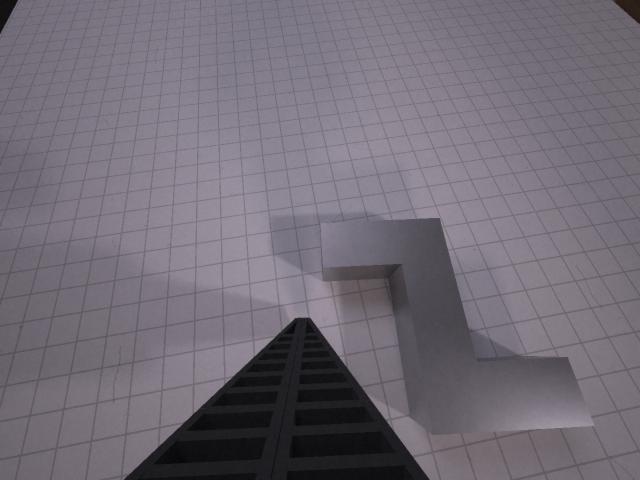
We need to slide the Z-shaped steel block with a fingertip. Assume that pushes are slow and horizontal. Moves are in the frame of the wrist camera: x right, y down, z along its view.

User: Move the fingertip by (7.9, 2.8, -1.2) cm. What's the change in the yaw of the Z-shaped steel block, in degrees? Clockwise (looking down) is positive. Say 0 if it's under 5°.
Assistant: -19

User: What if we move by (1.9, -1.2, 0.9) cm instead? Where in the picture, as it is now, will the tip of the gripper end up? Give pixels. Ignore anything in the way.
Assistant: (334, 306)

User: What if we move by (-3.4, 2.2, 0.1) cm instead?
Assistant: (245, 366)

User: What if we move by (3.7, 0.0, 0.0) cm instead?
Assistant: (367, 330)
